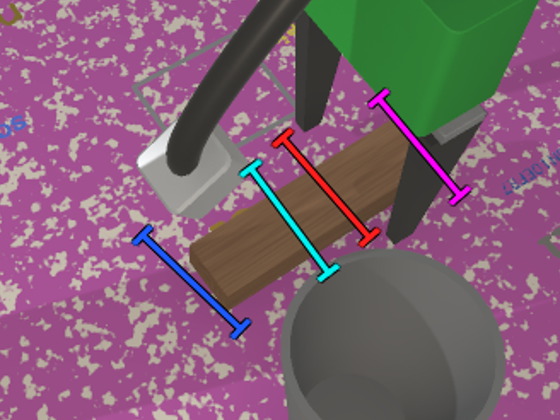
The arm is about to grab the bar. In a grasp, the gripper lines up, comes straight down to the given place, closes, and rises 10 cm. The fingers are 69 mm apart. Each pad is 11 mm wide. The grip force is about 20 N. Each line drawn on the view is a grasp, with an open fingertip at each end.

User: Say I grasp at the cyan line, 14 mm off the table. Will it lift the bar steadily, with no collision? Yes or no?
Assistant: Yes
